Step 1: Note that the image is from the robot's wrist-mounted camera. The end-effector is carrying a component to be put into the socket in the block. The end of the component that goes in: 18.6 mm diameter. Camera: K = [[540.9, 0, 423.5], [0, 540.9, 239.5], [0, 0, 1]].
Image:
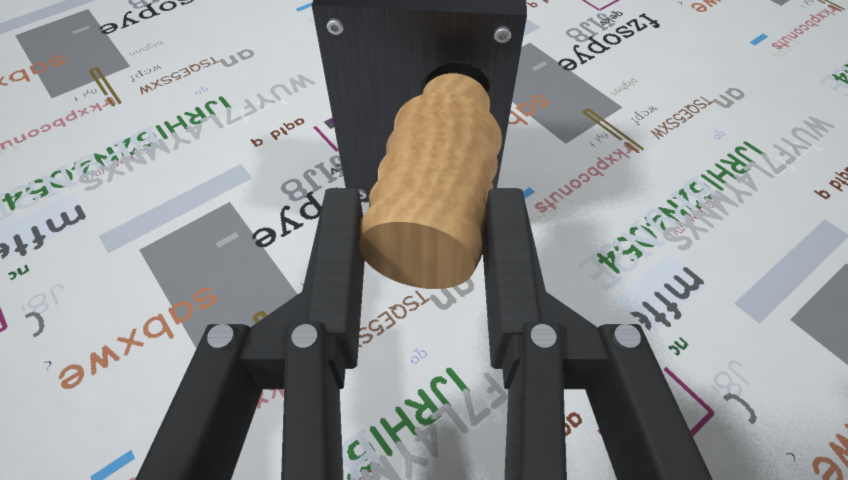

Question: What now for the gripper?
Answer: Tilt the component's rear end 7° to the right, pivoting on its tip. Move the component 6.3 mm away from the viewer. Then push it straight in.

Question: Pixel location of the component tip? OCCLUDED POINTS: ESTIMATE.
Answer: [456, 100]

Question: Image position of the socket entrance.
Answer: [456, 92]

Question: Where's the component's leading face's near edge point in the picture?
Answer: [458, 73]

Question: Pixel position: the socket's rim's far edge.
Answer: [455, 116]

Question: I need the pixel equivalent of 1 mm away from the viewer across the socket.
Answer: 2.7

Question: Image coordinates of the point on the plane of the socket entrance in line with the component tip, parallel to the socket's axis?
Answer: [458, 74]

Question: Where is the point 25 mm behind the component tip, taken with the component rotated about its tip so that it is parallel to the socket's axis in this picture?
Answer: [451, 170]
